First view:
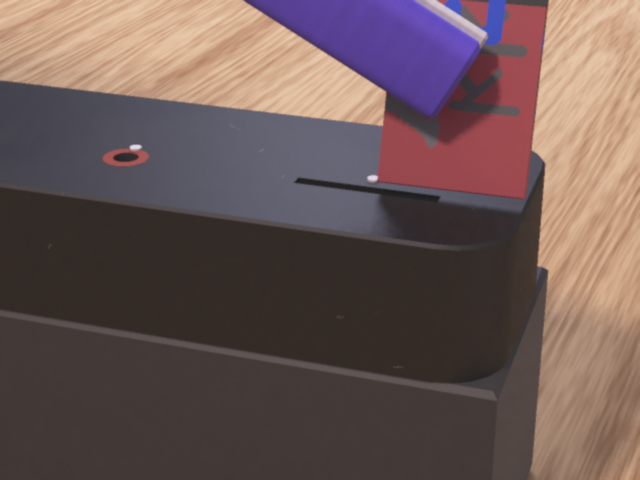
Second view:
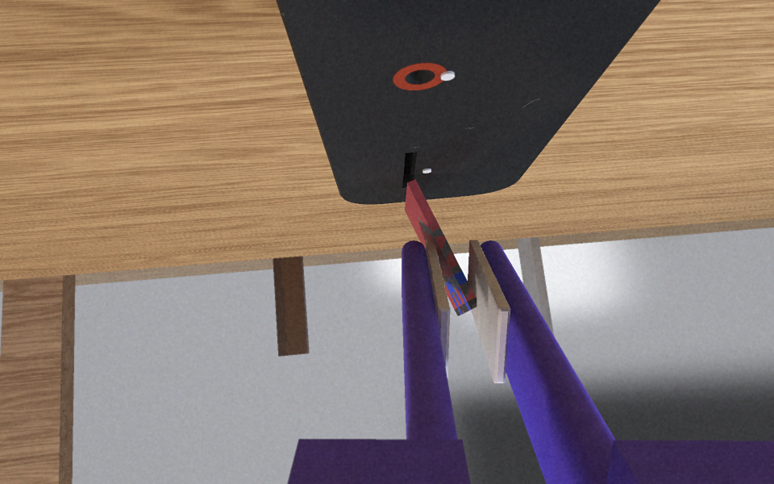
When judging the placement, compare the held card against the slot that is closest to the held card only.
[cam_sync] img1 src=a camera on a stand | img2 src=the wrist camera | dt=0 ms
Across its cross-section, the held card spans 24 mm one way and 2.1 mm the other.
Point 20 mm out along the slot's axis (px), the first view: [368, 72]

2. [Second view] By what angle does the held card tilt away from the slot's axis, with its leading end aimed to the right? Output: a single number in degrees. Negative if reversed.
-20
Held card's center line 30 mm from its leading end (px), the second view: [464, 303]
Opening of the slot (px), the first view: [366, 189]
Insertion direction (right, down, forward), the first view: [0.00, 0.90, 0.43]
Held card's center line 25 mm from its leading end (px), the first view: [467, 33]
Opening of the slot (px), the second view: [409, 171]
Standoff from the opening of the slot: 1.6 mm
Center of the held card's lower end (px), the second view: [409, 195]

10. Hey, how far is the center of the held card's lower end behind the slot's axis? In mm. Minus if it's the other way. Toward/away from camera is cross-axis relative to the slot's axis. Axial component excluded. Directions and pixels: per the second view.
13.9

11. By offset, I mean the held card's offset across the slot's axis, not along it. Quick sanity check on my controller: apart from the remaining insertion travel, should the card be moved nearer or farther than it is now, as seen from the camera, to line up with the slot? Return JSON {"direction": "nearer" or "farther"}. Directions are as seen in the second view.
{"direction": "nearer"}
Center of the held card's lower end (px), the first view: [450, 190]
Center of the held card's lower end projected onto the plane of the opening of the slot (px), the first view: [450, 199]
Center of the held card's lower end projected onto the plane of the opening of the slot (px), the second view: [408, 189]
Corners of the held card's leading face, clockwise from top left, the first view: [376, 182], [380, 181], [525, 199], [523, 199]

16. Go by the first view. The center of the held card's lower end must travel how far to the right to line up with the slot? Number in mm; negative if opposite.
-13.6

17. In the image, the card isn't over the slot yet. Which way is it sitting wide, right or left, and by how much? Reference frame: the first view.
Right, 13.6 mm
